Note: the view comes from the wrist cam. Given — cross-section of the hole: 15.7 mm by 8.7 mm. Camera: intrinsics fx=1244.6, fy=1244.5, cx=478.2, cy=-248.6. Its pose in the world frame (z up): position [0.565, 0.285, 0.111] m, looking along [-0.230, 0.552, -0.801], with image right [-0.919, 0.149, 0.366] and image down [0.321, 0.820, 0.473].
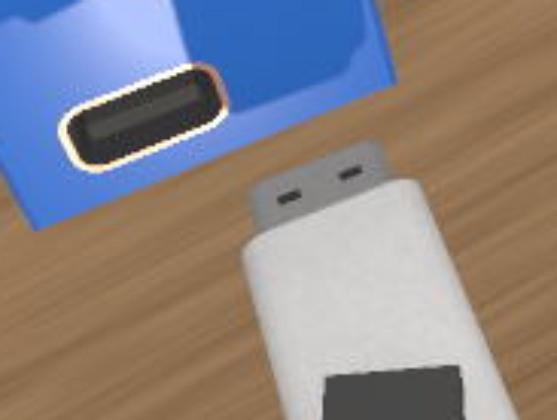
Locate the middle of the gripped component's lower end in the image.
(317,181)

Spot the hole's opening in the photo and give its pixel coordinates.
(146,117)

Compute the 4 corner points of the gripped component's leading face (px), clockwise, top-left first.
(242,186), (378,133), (387,176), (256,228)

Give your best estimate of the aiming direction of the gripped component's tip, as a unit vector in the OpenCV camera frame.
[-0.38, -0.56, 0.74]

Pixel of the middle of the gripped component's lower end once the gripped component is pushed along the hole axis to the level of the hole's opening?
(294,116)

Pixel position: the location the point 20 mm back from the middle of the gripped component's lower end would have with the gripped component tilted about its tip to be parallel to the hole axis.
(373,340)

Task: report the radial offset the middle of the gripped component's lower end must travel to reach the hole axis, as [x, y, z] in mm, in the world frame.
[14.6, -8.5, 0.0]

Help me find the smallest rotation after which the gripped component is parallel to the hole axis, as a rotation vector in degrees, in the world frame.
[6, 0, 0]

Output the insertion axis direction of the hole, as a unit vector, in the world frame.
[0.00, 0.00, -1.00]

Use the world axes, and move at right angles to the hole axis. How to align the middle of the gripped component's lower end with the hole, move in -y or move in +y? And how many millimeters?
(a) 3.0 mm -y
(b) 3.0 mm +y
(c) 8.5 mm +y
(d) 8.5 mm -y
d

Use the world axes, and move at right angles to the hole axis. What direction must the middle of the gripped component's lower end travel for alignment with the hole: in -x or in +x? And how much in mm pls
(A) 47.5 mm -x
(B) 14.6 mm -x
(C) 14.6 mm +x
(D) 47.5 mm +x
C

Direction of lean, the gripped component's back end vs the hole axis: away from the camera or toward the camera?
Away

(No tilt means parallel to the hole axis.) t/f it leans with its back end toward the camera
false

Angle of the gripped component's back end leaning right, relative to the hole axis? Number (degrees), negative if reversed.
0

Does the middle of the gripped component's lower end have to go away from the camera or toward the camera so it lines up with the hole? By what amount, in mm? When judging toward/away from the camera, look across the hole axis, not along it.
Toward, 7.5 mm
